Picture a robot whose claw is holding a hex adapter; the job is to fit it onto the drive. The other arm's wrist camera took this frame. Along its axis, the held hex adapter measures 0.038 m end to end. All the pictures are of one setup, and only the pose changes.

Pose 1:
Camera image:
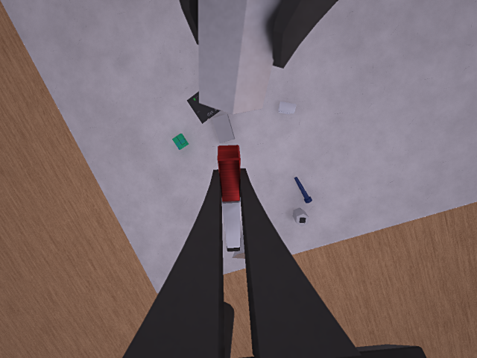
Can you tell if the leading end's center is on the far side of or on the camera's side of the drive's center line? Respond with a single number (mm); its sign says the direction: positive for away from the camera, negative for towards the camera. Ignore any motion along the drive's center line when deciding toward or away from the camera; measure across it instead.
1.5
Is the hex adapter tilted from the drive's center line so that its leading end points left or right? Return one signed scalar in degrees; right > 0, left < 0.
-8
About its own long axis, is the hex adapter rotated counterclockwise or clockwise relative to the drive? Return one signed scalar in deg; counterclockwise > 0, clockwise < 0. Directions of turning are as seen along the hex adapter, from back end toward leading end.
-29
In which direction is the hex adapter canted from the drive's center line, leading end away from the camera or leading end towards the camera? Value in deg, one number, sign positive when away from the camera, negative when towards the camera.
-5
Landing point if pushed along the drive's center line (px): (231, 149)

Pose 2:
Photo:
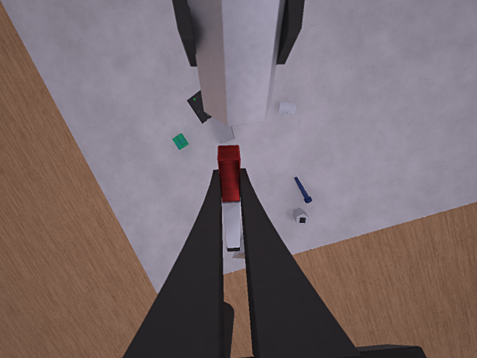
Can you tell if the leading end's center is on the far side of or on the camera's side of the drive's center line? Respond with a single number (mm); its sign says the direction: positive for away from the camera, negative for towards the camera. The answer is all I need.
-1.7
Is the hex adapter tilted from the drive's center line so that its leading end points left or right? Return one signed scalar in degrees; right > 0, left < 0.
0
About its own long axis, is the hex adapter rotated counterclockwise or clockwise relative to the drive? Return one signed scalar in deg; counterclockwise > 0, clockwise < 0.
10
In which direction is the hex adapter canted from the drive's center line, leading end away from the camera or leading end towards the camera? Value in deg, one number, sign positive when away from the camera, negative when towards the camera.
0
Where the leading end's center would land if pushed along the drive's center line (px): (238, 153)

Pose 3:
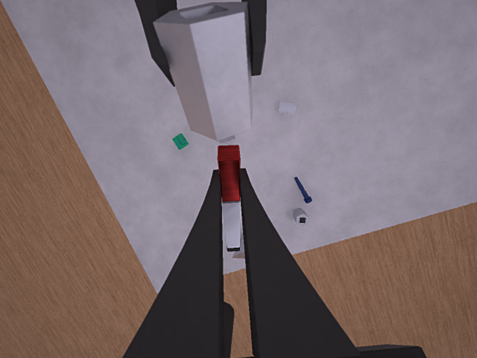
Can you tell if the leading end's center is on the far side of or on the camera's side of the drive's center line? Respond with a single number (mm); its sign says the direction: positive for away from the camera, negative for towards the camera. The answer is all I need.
-3.9
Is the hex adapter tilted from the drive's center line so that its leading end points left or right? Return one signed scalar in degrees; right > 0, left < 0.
6
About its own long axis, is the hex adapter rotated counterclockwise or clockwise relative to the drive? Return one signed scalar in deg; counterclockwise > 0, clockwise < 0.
20
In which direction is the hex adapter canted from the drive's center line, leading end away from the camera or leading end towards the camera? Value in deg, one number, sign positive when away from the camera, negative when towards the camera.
-1
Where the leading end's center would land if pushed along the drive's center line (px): (225, 156)

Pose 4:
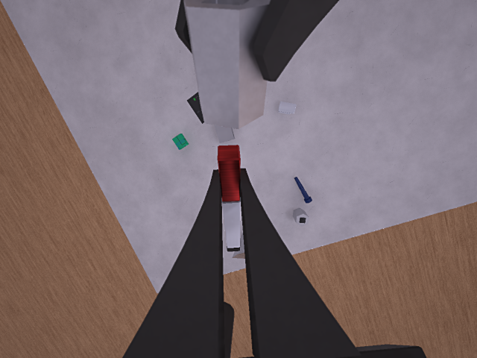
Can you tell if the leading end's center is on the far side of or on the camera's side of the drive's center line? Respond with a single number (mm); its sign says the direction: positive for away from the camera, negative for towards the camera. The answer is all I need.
1.0
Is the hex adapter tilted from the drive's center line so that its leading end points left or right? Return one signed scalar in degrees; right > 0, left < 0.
0
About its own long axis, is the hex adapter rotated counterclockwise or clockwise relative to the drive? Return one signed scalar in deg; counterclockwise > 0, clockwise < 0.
-20
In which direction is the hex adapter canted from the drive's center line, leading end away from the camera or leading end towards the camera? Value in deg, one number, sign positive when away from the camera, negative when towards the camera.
0
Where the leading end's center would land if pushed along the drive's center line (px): (232, 150)

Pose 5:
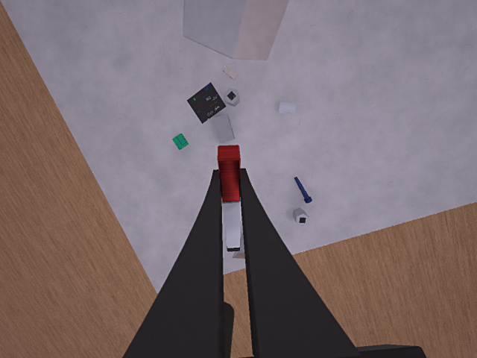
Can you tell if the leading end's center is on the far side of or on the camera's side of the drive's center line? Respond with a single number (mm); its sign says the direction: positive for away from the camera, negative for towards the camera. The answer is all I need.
-5.5
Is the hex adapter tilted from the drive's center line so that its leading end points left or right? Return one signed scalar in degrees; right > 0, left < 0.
-17
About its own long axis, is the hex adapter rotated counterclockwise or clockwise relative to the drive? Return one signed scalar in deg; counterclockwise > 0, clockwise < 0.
-23
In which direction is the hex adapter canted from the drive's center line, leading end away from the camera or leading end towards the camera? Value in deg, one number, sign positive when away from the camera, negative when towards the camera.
-1
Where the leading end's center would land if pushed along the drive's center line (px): (230, 158)

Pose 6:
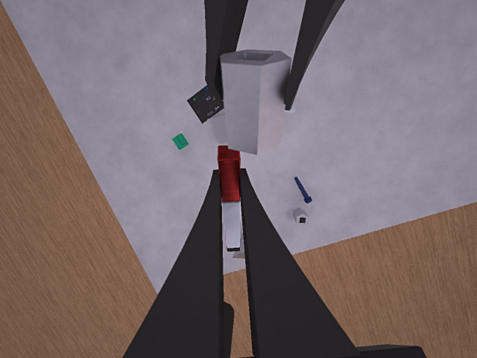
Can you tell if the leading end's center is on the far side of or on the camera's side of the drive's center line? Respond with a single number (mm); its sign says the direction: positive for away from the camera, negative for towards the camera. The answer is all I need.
1.8
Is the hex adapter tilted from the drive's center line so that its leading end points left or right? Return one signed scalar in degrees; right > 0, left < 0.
2
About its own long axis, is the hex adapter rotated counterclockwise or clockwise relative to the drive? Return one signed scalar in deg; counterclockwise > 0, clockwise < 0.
-27
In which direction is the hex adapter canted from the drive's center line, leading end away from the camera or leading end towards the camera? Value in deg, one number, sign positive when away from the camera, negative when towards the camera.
-7
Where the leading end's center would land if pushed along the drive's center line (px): (251, 149)

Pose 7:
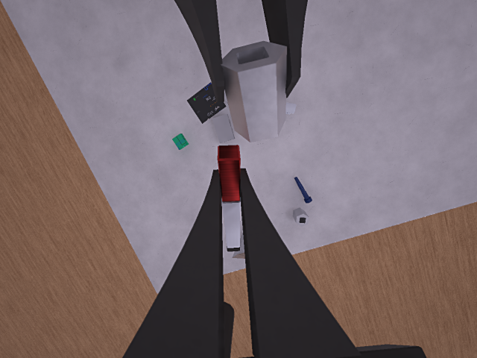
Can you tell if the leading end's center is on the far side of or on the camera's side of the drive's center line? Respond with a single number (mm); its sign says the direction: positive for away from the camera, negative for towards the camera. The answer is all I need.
17.0
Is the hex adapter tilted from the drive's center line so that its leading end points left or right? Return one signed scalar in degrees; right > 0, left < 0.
10
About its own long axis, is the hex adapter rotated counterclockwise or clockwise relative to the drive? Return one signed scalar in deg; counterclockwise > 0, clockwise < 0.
2
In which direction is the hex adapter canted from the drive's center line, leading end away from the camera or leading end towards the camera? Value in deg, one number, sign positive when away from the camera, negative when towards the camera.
3
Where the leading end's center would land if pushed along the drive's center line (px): (259, 133)

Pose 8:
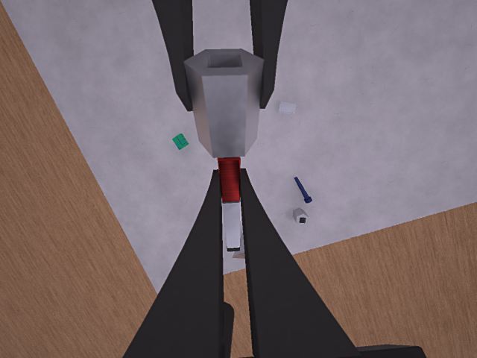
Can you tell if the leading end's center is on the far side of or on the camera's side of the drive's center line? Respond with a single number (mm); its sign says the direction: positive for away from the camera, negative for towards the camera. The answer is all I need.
0.0
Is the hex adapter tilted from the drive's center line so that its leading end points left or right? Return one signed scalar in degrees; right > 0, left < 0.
0
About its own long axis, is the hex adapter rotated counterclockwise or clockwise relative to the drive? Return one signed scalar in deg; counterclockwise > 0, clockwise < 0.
0
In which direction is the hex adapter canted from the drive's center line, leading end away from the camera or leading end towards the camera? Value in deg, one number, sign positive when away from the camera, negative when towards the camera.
0
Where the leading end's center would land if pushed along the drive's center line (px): (228, 151)
